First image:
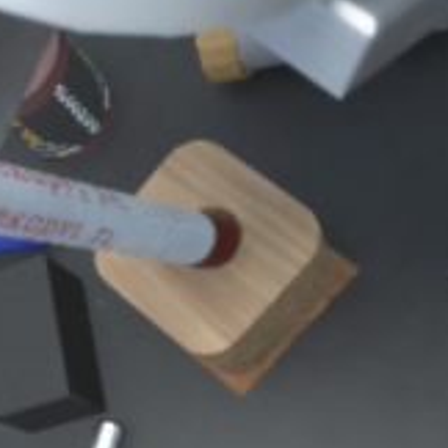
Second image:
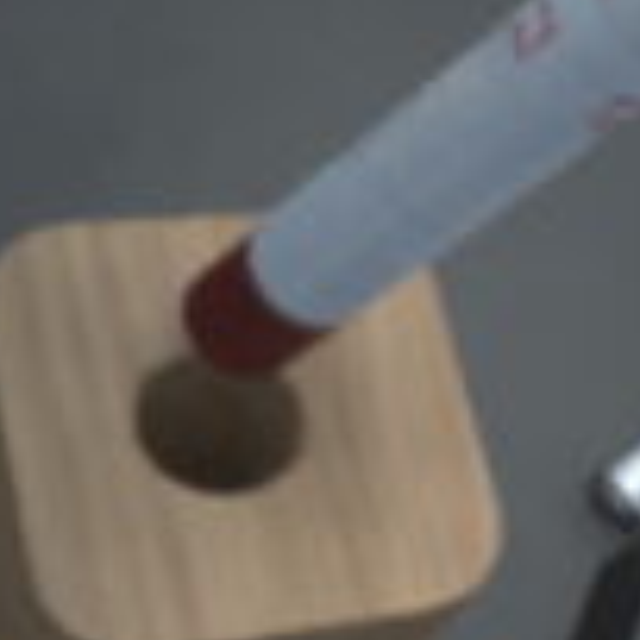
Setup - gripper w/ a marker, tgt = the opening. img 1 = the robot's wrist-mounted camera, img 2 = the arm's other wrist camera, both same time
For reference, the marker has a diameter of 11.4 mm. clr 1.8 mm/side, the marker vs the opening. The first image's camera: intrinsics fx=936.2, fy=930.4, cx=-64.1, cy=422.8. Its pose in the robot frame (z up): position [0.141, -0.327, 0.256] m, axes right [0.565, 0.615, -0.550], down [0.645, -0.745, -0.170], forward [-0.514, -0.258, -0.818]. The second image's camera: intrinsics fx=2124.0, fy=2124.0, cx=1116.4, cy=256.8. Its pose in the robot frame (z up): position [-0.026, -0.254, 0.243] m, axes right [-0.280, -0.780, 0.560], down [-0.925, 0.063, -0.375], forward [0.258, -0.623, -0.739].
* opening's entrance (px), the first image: (208, 237)
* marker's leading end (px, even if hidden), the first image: (217, 243)
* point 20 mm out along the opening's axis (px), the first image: (190, 214)
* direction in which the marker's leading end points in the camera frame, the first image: [0.67, -0.05, 0.74]
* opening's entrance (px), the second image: (221, 419)
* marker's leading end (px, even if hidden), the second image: (235, 326)
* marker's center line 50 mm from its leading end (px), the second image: (558, 76)
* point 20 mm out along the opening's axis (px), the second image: (272, 314)
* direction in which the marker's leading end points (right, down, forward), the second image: [-0.73, 0.41, 0.54]
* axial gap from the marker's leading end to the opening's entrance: 8.3 mm
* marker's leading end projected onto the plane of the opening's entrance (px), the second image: (215, 369)
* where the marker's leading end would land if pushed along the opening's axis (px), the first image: (223, 252)
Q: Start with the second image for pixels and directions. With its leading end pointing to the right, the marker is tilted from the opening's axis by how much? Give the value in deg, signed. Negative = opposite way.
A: -16
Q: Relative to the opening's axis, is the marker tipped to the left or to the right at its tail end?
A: right
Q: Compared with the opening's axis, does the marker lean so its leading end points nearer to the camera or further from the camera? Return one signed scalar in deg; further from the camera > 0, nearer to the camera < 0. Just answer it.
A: -3
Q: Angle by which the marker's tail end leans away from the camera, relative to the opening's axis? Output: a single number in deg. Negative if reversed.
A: +3
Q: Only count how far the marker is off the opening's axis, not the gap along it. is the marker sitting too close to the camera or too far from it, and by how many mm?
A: too far from the camera, 4.7 mm
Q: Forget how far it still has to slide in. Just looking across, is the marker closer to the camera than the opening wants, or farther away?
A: farther away
